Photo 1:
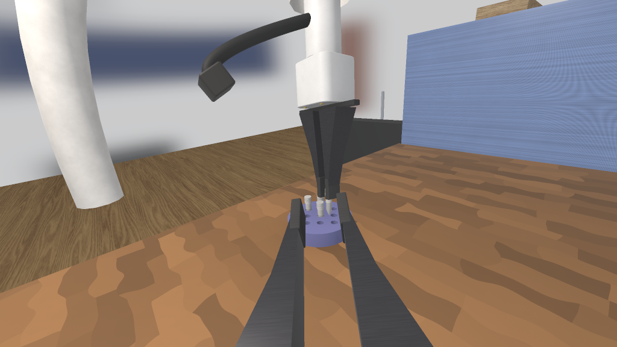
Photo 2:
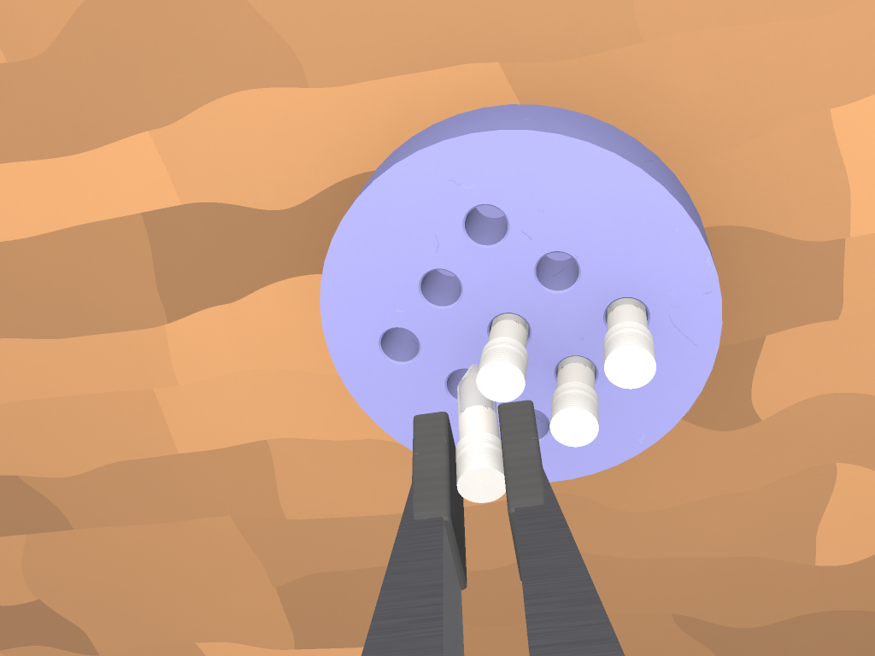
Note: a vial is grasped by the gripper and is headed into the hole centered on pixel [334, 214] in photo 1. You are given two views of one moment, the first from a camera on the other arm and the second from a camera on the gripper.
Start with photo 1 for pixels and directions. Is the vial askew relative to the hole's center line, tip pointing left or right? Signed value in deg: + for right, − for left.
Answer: -1
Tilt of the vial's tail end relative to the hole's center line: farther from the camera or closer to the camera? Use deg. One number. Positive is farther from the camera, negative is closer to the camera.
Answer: 12
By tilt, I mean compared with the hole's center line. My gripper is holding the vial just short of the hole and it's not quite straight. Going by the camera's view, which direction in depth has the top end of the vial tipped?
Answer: Away from the camera
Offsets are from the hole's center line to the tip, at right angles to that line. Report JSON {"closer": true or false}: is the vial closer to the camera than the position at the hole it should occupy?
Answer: {"closer": true}
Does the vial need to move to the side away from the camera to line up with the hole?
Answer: Yes
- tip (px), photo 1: [329, 214]
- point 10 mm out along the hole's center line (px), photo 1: [333, 208]
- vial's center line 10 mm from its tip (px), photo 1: [329, 207]
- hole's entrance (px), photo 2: [465, 386]
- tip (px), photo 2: [474, 367]
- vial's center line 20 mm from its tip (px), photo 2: [478, 428]
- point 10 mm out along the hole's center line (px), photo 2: [459, 411]
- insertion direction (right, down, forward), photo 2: [0.16, -0.49, 0.86]
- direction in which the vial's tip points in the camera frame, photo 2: [-0.01, -0.59, 0.81]
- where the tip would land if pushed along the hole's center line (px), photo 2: [475, 363]
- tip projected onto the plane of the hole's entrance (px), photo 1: [329, 215]
